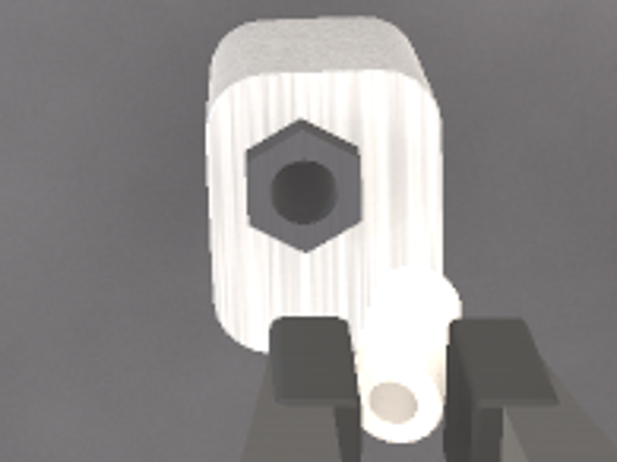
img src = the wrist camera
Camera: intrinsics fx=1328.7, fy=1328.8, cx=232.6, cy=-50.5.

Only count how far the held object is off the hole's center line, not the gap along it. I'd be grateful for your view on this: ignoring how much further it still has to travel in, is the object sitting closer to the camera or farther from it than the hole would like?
closer
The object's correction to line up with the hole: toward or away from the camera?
Away
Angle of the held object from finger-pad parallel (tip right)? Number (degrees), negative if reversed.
15
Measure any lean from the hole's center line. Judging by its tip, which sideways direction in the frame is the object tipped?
Right
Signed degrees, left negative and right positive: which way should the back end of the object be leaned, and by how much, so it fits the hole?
+15°
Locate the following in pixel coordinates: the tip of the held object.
x=416, y=304
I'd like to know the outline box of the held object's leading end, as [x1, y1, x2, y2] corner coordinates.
[373, 266, 460, 342]
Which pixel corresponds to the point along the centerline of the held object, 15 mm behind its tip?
x=395, y=394
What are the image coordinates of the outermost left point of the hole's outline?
x=270, y=198
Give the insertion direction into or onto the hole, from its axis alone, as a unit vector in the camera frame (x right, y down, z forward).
[0.01, -0.22, 0.97]
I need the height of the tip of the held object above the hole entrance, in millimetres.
42.5 mm
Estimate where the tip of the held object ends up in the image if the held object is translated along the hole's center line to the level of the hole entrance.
x=375, y=150
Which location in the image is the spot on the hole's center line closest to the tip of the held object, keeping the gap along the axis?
x=322, y=358
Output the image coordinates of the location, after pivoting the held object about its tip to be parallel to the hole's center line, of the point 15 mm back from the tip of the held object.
x=437, y=384
